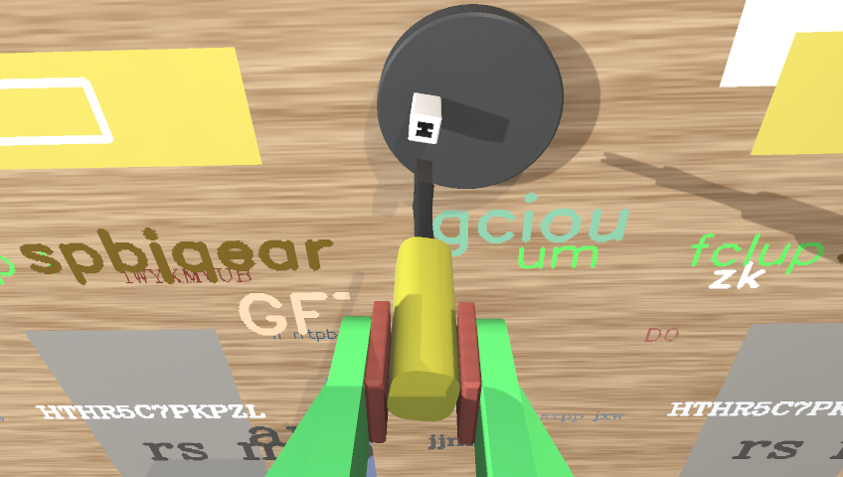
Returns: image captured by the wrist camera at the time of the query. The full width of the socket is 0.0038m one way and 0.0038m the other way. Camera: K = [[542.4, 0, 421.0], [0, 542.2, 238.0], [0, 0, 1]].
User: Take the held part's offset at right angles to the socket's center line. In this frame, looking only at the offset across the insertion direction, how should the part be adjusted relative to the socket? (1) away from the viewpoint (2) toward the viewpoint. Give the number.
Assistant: 2
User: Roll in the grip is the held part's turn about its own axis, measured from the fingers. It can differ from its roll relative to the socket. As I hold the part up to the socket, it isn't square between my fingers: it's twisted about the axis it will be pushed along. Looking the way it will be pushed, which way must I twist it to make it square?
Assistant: Counterclockwise
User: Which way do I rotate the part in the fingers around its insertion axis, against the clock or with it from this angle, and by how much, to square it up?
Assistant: Against the clock, 9°
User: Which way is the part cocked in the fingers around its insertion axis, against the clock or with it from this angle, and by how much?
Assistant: With the clock, 9°
